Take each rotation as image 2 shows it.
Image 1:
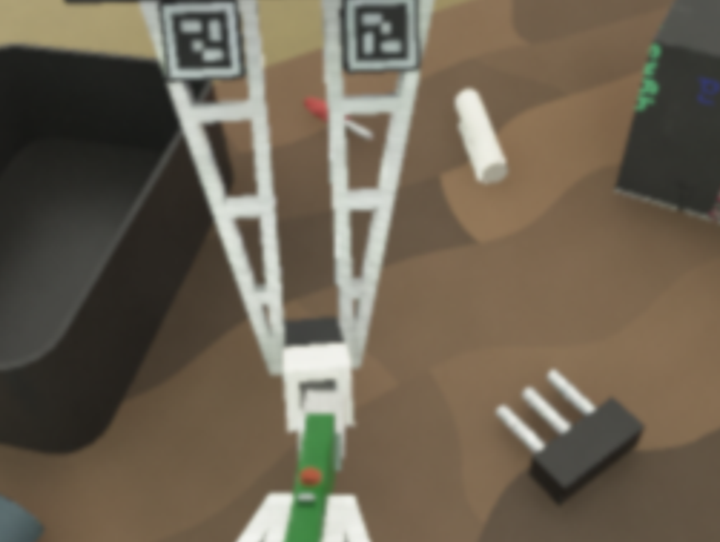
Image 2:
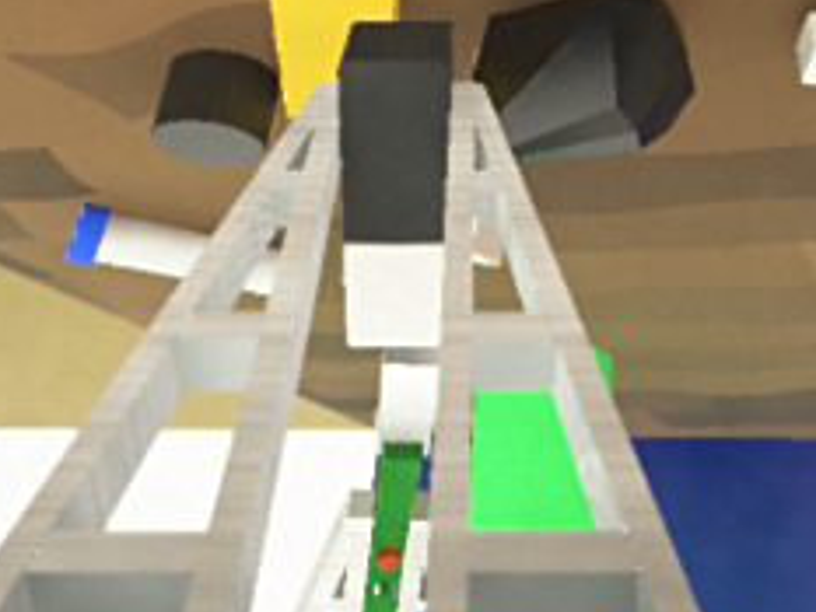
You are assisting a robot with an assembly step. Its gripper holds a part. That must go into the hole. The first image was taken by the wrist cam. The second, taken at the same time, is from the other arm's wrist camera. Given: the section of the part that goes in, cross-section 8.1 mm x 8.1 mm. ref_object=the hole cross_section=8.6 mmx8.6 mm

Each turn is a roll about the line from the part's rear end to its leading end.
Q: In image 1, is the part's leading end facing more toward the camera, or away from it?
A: away
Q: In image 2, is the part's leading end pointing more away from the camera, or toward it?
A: toward
